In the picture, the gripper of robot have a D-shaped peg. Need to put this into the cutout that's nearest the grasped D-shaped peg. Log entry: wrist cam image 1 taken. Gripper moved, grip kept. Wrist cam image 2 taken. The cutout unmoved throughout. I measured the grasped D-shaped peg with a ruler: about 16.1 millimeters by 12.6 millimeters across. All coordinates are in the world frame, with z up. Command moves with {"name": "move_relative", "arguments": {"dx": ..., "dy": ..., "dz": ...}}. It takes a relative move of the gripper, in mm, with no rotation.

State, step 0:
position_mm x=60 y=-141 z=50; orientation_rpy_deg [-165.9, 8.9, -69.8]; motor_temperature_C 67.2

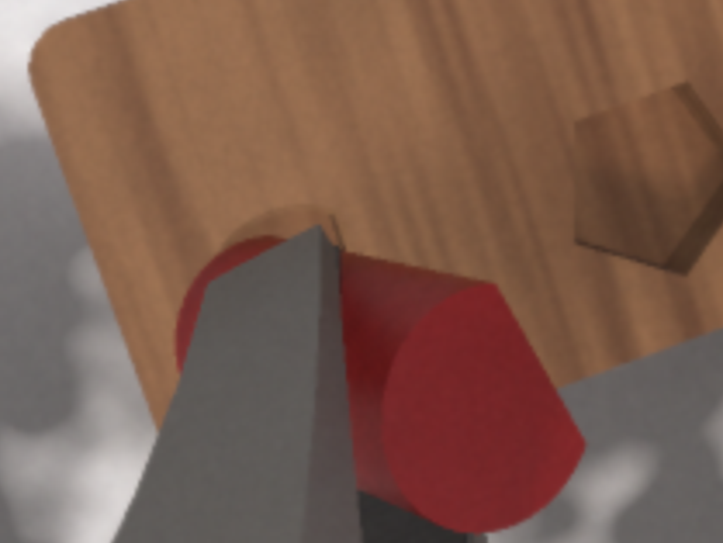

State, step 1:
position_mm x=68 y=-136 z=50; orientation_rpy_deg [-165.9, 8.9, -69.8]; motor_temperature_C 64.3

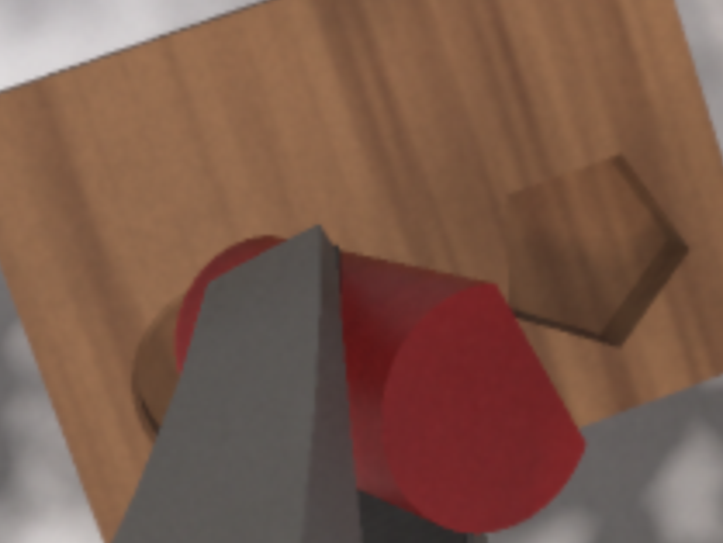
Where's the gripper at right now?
x=68 y=-136 z=50
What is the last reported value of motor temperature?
64.3 C
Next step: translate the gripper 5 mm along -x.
{"name": "move_relative", "arguments": {"dx": -5, "dy": 0, "dz": 0}}
